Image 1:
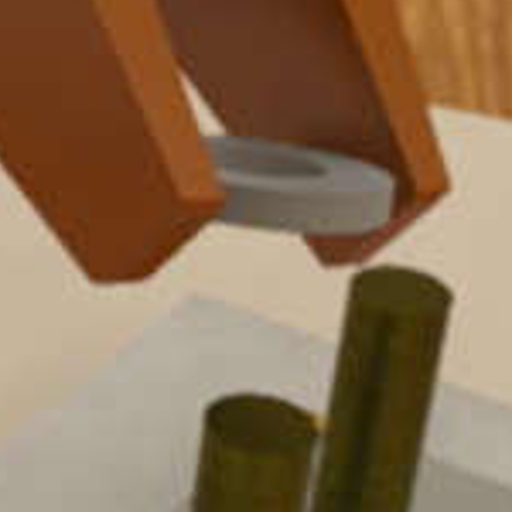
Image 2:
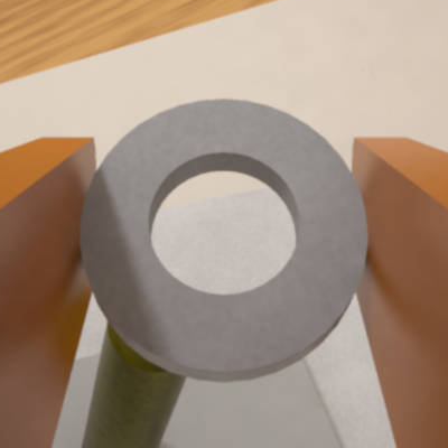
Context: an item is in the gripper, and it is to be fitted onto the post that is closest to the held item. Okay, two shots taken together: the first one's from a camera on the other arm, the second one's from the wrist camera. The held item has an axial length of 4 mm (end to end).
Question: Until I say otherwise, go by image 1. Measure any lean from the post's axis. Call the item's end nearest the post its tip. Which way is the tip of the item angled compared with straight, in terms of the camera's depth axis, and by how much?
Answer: Toward the camera, 15°

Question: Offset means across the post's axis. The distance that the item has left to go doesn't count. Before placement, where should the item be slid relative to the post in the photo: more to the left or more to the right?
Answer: It should be slid more to the right.
